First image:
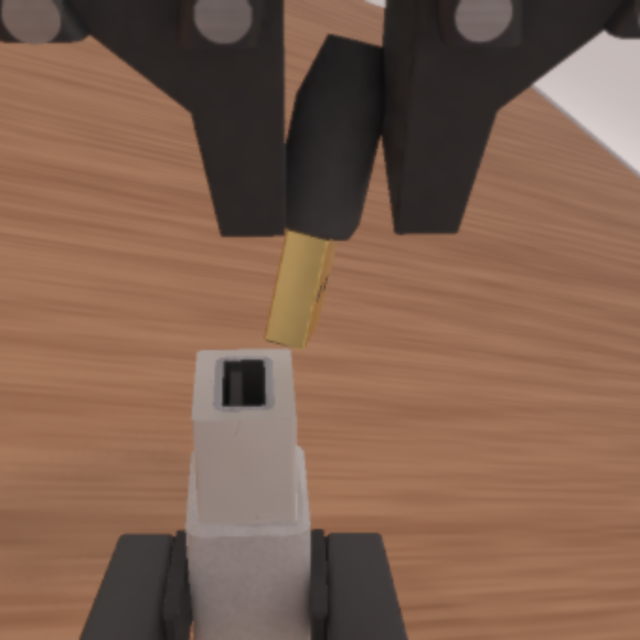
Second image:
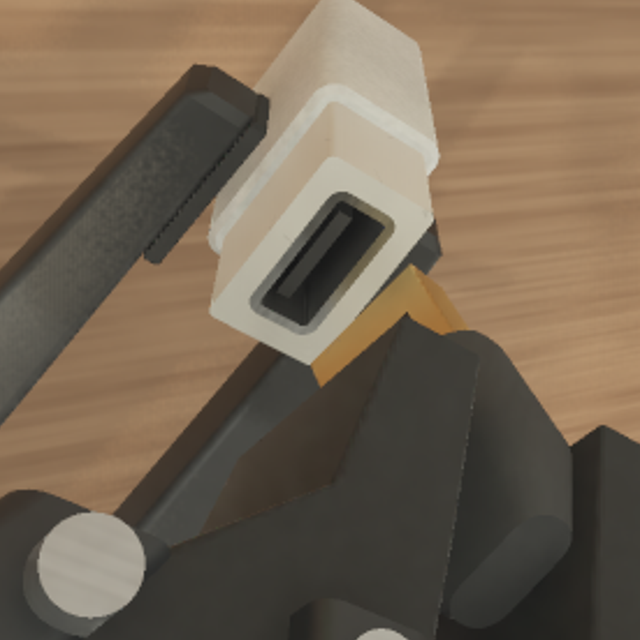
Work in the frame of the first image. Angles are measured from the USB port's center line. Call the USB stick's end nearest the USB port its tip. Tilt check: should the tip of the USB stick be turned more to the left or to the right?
right
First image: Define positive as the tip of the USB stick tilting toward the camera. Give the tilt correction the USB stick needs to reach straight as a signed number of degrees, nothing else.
-7.6
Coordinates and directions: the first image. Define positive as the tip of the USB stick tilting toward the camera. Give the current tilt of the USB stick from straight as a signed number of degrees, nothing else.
7.6
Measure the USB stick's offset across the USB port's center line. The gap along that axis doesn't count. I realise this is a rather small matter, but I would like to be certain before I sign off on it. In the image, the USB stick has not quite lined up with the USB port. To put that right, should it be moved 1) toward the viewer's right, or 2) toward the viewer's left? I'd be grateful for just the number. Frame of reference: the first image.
2
